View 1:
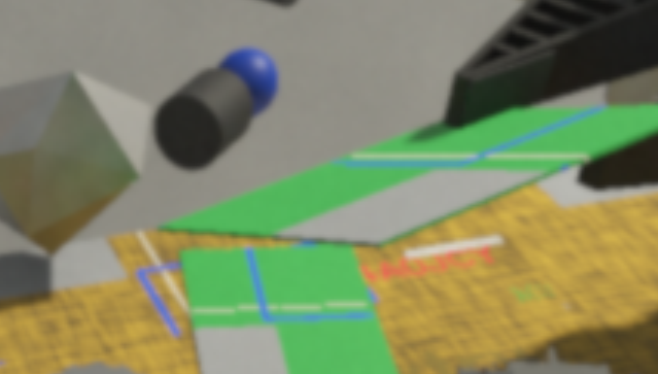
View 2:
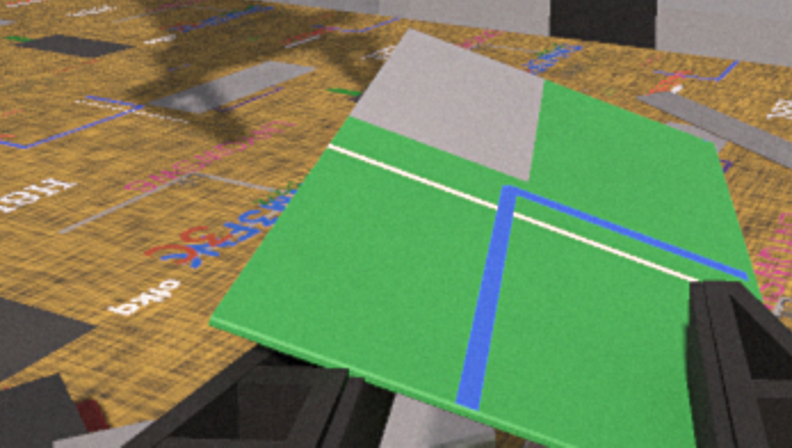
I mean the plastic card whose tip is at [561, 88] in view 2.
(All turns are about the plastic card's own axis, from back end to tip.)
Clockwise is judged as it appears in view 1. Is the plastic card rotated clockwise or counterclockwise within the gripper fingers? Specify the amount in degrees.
20 degrees counterclockwise
